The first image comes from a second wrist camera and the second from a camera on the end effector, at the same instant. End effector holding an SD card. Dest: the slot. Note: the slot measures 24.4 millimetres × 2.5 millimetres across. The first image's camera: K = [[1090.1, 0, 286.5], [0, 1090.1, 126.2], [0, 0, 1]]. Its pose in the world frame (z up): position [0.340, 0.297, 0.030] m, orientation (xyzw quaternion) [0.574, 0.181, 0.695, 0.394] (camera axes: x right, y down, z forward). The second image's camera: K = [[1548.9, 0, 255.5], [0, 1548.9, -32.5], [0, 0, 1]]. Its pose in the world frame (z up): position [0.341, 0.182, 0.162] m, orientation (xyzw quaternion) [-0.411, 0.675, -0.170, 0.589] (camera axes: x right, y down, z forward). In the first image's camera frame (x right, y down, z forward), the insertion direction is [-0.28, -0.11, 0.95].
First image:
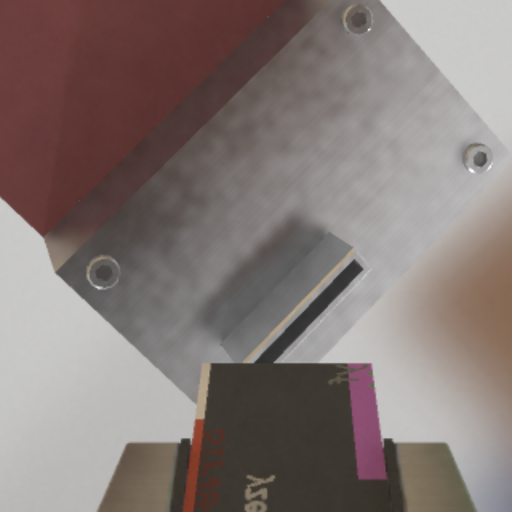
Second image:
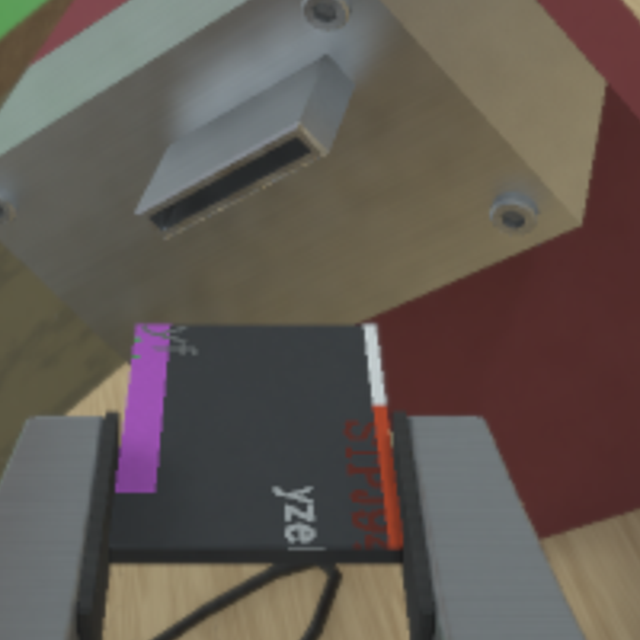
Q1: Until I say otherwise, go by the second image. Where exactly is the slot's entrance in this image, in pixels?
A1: [227, 185]

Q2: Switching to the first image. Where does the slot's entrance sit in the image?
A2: [307, 317]

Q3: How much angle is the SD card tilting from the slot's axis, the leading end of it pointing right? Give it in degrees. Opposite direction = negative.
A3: 16

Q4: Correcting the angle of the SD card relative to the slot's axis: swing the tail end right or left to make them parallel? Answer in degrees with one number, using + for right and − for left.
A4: 16

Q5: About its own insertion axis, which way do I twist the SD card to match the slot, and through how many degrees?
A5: Counterclockwise, through 41 degrees.

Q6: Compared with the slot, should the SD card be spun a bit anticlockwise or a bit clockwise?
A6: anticlockwise

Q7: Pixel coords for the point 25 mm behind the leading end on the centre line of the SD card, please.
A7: [287, 484]

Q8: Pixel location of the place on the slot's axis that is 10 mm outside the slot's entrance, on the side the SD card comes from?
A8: [326, 335]

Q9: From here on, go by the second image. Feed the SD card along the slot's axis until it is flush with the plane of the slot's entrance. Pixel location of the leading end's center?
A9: [308, 197]

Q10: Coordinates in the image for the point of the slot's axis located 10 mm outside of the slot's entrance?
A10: [199, 245]

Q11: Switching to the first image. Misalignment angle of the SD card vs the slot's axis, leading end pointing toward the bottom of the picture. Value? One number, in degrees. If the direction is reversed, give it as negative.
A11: -14

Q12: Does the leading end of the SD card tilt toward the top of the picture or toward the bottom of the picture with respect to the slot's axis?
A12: up

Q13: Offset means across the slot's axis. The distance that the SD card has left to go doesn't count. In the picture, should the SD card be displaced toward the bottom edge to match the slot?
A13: No

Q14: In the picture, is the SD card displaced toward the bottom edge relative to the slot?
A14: Yes

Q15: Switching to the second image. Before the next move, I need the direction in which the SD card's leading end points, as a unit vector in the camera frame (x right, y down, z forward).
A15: [0.00, -0.35, 0.94]

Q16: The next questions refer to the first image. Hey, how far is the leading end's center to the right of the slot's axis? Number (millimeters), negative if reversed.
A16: -10

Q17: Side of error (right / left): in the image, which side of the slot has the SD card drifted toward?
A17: Left

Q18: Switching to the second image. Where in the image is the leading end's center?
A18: [255, 332]

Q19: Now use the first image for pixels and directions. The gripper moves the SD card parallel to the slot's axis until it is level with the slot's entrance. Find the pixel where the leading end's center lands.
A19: [250, 327]

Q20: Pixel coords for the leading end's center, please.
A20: [287, 369]

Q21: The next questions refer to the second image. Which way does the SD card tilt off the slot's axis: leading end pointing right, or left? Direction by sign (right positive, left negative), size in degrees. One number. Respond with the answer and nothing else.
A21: -11

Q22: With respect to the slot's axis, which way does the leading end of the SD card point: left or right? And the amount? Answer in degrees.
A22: left, 11°

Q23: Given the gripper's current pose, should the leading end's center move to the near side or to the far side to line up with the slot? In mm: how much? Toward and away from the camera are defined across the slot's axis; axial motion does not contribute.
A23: far side, 3 mm

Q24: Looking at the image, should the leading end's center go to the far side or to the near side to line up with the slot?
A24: far side
